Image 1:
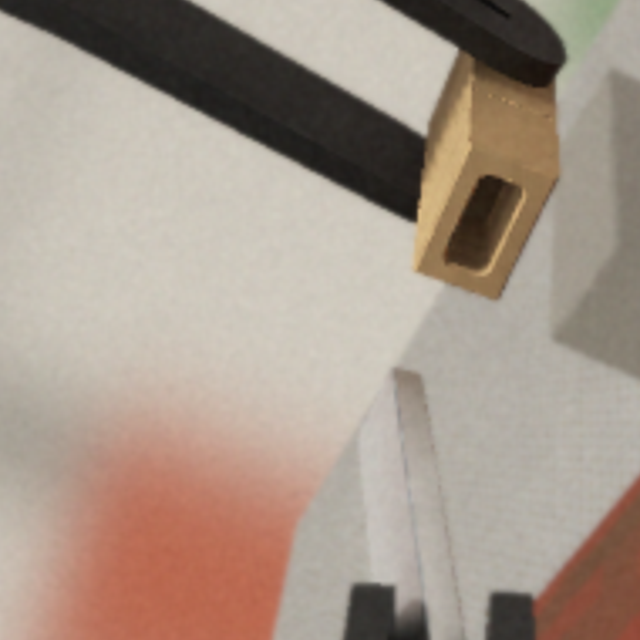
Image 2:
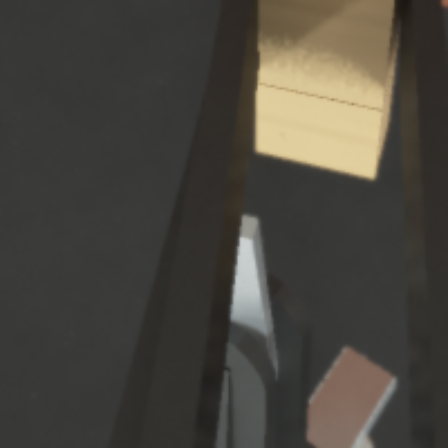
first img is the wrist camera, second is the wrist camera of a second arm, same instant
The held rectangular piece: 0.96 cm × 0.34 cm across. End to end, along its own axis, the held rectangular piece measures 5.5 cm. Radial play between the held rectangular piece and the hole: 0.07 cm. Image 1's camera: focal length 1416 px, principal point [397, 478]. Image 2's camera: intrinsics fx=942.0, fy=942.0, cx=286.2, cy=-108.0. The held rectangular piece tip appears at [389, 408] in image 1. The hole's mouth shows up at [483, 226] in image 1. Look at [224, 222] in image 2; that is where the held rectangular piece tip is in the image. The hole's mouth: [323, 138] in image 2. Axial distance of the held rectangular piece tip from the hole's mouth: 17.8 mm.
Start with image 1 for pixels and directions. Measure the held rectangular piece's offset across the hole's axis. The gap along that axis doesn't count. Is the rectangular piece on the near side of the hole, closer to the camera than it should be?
No

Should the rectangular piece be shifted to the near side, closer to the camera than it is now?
Yes

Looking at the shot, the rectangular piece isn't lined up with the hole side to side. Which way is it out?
Left

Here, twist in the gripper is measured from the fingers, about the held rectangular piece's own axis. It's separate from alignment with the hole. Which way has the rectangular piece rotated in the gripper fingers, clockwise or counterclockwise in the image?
Clockwise

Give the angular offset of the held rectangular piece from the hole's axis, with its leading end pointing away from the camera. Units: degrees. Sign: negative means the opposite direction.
-1

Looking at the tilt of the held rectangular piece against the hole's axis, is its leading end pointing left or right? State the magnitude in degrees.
Left, 9°
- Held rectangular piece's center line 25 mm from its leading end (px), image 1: [412, 582]
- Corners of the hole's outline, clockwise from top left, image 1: [482, 173], [526, 190], [484, 276], [443, 261]
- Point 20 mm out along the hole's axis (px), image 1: [480, 331]
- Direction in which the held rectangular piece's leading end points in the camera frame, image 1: [-0.08, -0.64, 0.77]
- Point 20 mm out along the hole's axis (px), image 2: [317, 229]
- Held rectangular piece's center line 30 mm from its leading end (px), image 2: [241, 313]
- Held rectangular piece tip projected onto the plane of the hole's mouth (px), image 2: [222, 140]
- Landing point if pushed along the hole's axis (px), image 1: [400, 312]
